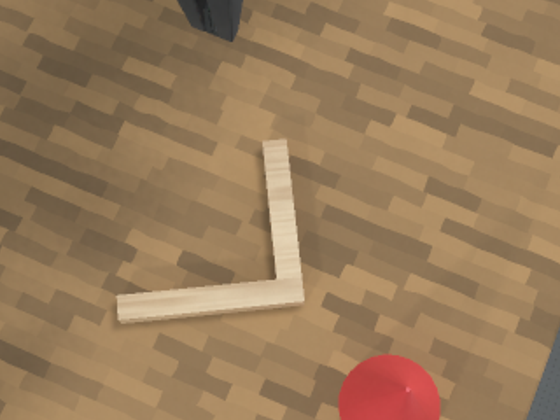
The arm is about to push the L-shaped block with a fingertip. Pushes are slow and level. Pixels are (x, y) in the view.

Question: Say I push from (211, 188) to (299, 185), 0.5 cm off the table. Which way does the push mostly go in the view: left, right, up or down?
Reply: right

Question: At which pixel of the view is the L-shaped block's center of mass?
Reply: (243, 259)

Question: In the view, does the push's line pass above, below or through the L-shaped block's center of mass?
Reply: Above it

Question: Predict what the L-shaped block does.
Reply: It slides, and turns clockwise by about 20° (seen from above).
